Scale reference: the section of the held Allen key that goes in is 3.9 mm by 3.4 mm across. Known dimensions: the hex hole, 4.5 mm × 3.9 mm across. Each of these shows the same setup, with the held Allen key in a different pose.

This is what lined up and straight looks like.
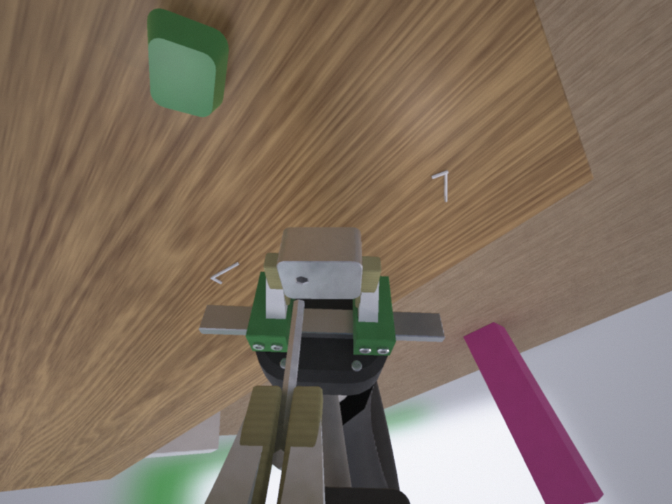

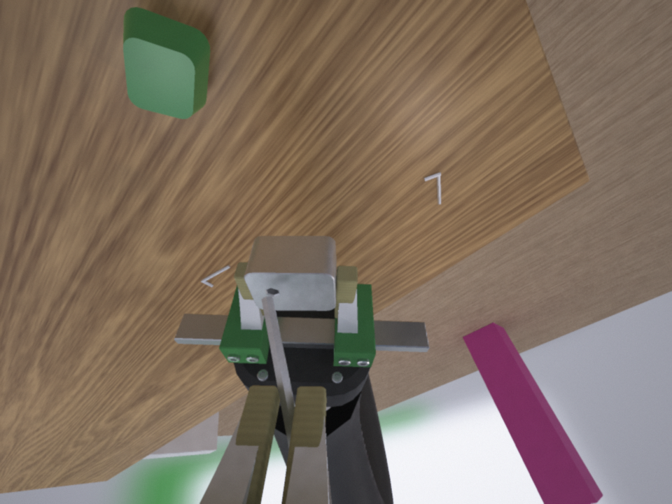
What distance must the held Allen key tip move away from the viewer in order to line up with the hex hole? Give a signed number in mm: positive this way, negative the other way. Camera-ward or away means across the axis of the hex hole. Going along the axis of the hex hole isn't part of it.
3.5
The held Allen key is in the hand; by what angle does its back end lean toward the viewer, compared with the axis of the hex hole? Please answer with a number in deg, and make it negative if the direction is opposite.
-6
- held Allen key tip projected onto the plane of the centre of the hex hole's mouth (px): (269, 286)
